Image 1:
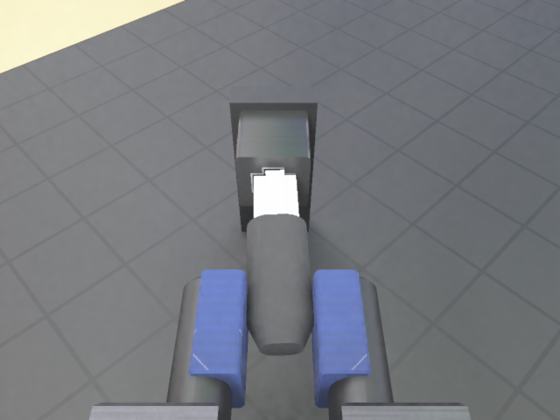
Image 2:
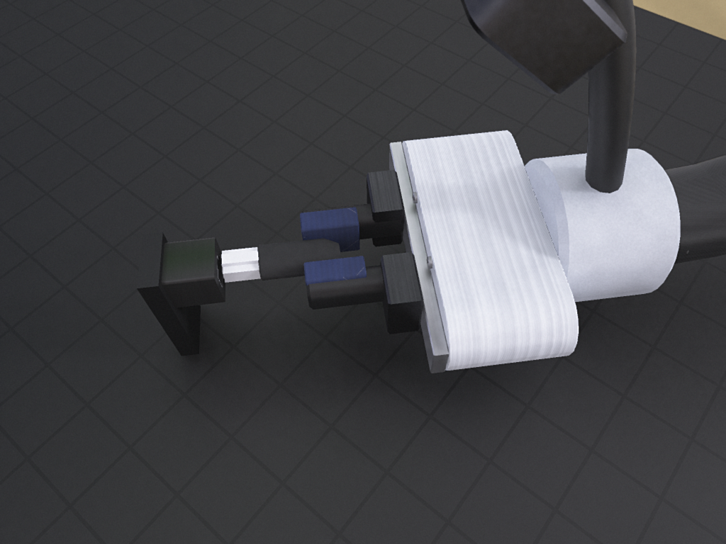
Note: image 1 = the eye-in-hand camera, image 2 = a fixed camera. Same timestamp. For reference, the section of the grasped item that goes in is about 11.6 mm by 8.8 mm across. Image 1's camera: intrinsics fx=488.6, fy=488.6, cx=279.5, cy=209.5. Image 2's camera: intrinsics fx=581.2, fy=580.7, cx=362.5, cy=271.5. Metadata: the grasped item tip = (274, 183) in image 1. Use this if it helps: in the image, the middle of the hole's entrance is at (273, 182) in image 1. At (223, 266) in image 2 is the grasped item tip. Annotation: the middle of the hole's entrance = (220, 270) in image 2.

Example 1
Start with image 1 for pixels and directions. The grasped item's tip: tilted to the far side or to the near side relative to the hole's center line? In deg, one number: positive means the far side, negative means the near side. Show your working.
If it were straight, the grasped item would be seen about 45° from end-on
It's seen about 49° from end-on
Its back end leans 49 - 45 = 4° to the far side, so its tip points to the near side
Answer: -4

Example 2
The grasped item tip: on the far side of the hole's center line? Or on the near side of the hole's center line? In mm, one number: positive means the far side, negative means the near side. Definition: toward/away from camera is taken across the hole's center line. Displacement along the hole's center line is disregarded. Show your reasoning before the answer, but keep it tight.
Image 1: tip at (274, 183), hole at (273, 182)
Image 2: tip at (223, 266), hole at (220, 270)
Let g be the gap along the axis, d the offset away from image 1's camera, and s the offset to the right in image 1
s ≈ 0.4 mm
In image 1 it looks 0.0 mm out along the axis: 0.71 g + 0.7 d = 0.0
In image 2 it looks 1.4 mm out along the axis: 0.98 g + 0.15 d + 0.11 s = 1.4
Solving: g = 1.6 mm, d = -1.7 mm
Answer: -1.7

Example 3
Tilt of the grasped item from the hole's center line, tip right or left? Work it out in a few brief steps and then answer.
Tip at (274, 183)
30 mm back along its center line: (278, 274)
If it were straight, that would be at (274, 270)
The difference has a component of 4.8 px right
At about 4.08 px/mm, that's 4.8 / 4.08 = 1.2 mm
Its back end leans asin(1.2 / 30) = 2° that way, so its tip points left
Answer: left
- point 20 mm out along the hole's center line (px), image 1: (272, 237)
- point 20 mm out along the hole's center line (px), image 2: (268, 264)
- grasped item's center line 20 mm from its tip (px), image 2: (271, 261)
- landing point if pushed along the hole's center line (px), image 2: (219, 267)
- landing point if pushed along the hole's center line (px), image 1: (274, 179)
